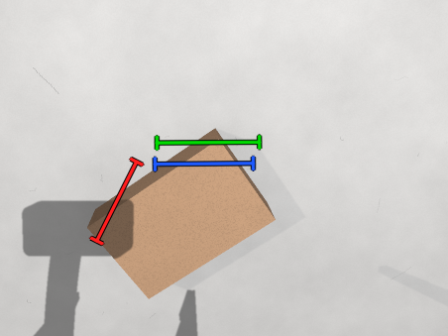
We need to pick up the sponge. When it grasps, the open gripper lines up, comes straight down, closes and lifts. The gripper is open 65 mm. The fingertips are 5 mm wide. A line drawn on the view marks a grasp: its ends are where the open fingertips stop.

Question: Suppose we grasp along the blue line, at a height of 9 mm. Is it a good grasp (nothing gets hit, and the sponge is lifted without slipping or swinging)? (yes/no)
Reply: no
